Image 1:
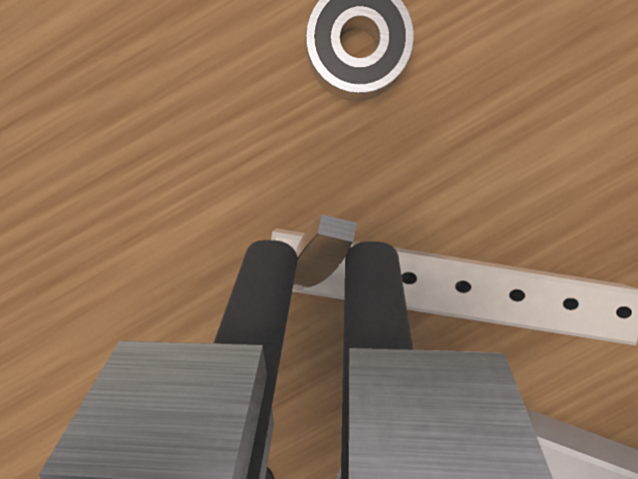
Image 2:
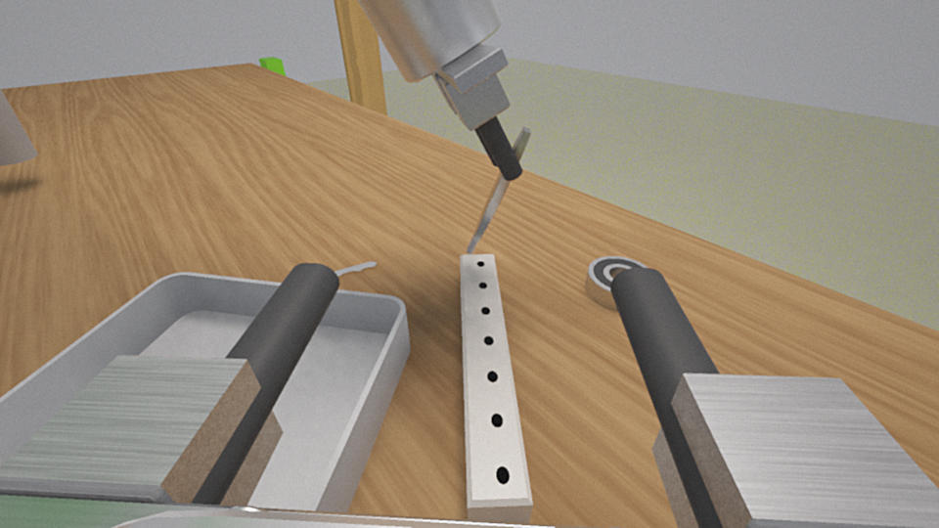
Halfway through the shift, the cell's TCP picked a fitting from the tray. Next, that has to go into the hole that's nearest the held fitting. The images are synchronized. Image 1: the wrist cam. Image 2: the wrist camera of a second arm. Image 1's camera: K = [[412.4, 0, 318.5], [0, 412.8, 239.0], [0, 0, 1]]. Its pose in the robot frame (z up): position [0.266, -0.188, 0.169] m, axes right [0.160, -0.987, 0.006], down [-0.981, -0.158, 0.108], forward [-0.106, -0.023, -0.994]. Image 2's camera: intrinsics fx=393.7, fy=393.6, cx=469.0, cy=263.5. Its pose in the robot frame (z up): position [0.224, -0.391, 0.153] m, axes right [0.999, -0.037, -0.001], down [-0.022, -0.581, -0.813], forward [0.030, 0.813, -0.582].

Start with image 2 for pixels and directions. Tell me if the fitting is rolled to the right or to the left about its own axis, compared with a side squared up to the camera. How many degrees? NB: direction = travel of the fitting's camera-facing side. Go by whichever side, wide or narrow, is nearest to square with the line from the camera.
Can't tell exactly from this view: somewhere between 13° left and 31° right. I'd look again from closer, or from another side.

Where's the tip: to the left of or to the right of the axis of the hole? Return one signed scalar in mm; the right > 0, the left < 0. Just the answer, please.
-7.3

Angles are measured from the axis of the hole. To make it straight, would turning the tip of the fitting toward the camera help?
Yes

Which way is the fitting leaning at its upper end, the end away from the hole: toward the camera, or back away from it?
Toward the camera

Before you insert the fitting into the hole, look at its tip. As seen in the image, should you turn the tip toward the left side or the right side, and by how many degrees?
The right side, 21 degrees

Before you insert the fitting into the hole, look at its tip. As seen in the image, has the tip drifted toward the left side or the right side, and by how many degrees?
The left side, 21 degrees

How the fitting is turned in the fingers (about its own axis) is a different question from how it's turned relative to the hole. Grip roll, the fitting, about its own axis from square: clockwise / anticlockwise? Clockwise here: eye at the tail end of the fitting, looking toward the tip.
clockwise

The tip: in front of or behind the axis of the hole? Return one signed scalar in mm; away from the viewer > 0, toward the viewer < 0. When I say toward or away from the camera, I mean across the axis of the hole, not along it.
-1.1

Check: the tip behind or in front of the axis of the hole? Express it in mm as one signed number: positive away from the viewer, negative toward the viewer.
-1.1
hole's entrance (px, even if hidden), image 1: [299, 260]
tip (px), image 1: [297, 284]
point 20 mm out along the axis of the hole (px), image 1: [297, 269]
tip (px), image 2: [469, 251]
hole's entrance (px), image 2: [480, 263]
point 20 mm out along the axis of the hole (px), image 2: [481, 237]
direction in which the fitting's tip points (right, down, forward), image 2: [-0.35, 0.72, 0.60]
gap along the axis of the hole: 10.2 mm
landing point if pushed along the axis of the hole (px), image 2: [469, 264]
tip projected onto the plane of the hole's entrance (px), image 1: [298, 278]

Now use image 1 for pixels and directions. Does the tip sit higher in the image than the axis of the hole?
no

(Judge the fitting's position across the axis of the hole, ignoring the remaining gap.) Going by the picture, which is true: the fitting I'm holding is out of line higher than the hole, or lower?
lower

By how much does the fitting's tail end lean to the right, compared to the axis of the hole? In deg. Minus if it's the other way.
8

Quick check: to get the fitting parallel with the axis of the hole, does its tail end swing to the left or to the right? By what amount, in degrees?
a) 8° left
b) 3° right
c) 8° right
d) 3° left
a
